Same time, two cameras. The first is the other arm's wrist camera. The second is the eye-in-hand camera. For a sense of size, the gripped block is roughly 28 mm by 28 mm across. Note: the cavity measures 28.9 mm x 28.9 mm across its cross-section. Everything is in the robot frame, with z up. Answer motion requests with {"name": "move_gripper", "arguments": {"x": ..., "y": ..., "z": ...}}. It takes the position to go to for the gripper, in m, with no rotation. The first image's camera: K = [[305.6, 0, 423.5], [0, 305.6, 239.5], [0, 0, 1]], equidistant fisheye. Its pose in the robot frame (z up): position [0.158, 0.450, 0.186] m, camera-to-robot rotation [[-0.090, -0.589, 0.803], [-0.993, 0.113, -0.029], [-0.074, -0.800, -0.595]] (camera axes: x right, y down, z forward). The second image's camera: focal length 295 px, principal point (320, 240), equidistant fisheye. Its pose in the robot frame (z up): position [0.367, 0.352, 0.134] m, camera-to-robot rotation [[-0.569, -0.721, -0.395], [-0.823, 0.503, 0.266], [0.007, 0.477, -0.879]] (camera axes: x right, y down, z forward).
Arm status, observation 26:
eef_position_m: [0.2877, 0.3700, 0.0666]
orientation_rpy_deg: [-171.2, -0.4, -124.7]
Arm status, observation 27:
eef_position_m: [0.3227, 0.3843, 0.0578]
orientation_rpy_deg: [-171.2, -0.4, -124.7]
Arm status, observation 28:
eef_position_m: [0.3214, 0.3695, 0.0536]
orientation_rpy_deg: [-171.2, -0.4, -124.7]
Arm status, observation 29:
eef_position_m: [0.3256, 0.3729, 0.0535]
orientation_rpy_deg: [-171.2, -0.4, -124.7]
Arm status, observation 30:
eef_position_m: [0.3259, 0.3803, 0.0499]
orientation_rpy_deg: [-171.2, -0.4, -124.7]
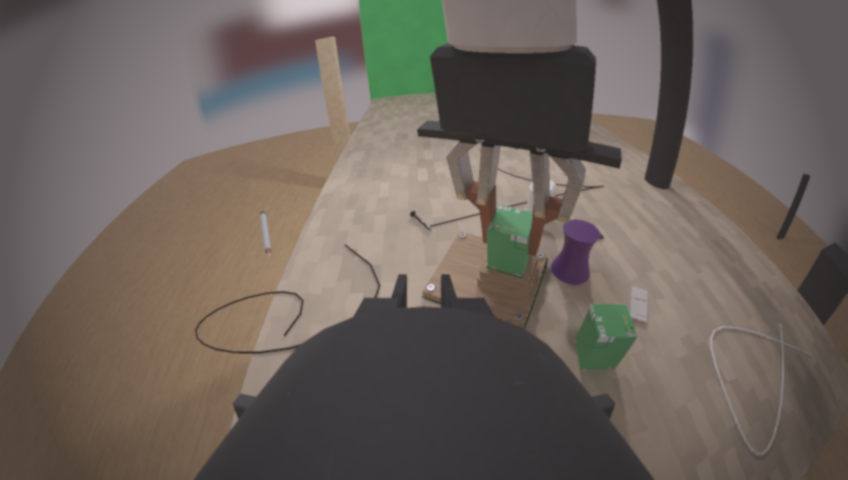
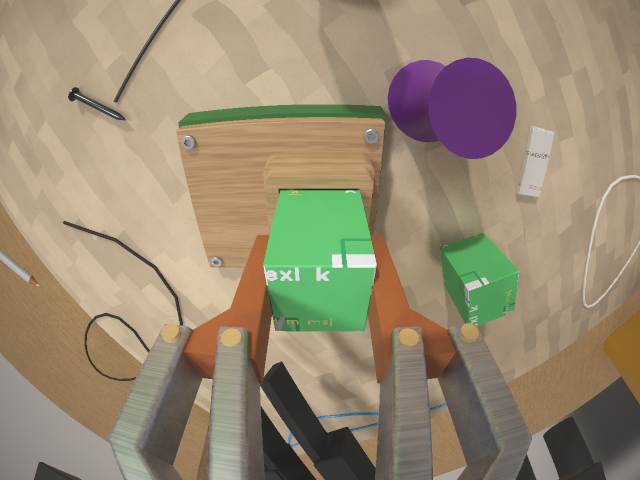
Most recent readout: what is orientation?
[-171.2, -0.4, -124.7]
